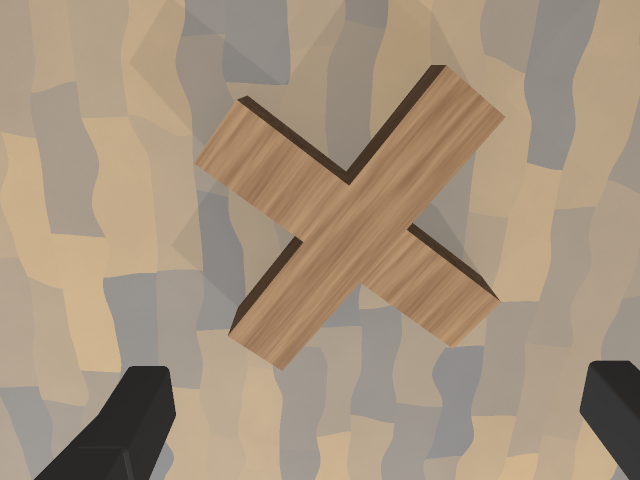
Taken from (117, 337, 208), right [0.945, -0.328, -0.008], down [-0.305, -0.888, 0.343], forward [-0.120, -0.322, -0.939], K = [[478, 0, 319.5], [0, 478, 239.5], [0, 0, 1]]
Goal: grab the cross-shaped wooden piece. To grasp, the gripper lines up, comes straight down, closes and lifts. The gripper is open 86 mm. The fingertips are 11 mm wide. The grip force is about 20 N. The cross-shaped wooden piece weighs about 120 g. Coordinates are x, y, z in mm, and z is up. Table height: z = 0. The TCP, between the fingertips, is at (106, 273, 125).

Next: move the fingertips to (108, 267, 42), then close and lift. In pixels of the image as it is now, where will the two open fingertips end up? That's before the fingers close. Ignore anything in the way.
(249, 261) and (477, 258)

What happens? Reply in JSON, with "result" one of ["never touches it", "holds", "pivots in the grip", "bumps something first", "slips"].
{"result": "never touches it"}

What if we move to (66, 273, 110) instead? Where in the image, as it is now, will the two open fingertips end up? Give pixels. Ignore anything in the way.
(43, 398) and (388, 394)

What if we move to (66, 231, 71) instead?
(164, 418) and (407, 416)

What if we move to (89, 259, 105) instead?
(158, 402) and (485, 398)

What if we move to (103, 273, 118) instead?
(171, 375) and (553, 371)

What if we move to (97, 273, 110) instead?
(158, 362) and (514, 358)
